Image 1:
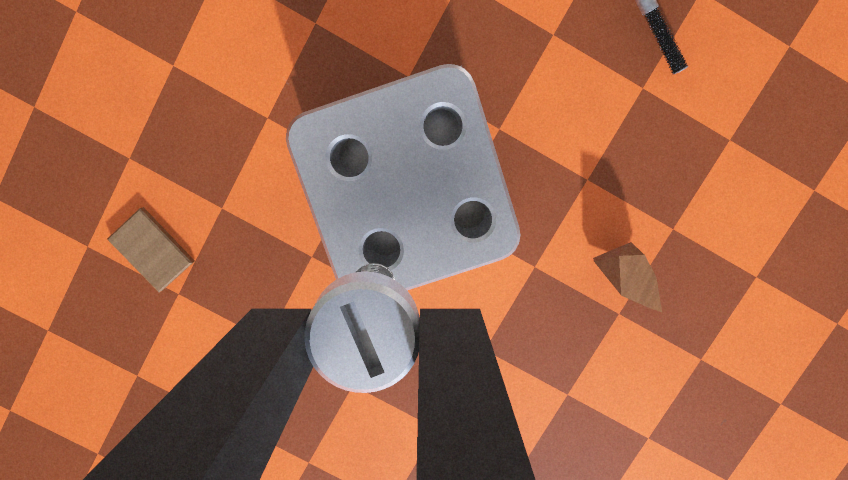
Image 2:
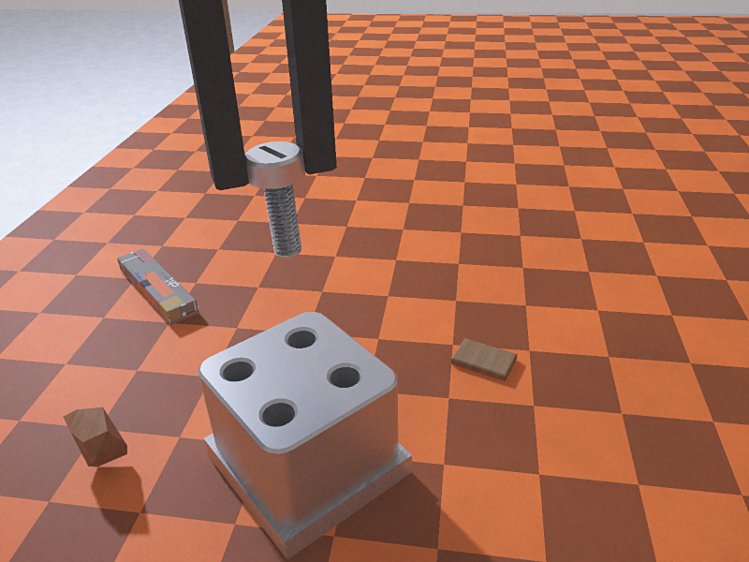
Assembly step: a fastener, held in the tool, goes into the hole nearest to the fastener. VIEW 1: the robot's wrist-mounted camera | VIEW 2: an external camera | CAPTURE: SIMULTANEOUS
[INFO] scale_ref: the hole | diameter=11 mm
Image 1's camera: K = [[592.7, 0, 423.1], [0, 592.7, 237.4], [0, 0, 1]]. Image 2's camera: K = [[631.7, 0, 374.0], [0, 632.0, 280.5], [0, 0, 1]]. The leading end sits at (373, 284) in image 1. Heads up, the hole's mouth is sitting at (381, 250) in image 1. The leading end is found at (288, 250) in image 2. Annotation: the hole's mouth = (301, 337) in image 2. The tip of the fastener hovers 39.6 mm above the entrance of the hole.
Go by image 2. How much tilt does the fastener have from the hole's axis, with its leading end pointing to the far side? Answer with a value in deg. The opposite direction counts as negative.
0

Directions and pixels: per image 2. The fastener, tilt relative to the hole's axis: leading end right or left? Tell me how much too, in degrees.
Right, 2 deg
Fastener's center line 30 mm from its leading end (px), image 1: (365, 326)
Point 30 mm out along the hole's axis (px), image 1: (372, 273)
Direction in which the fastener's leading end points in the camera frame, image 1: [-0.03, -0.17, 0.99]
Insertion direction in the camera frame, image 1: [0.00, -0.17, 0.99]
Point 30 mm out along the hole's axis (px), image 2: (294, 273)
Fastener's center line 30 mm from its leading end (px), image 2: (276, 172)
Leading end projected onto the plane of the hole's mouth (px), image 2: (298, 338)
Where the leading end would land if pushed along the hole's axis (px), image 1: (385, 250)

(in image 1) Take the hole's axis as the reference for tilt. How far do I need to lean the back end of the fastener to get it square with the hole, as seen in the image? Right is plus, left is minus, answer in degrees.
-2°

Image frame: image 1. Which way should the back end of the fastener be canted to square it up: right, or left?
It should be canted left.
